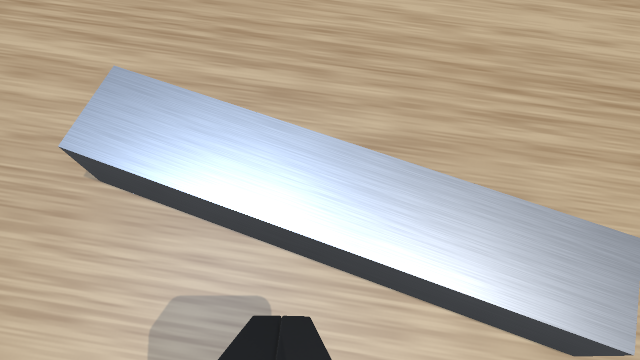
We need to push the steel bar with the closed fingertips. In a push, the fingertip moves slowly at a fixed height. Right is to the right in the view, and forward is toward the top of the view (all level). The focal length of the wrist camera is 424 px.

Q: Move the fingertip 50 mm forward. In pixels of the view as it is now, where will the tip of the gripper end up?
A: [286, 169]

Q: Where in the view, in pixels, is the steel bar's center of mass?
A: [336, 206]

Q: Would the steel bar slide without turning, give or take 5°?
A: No.
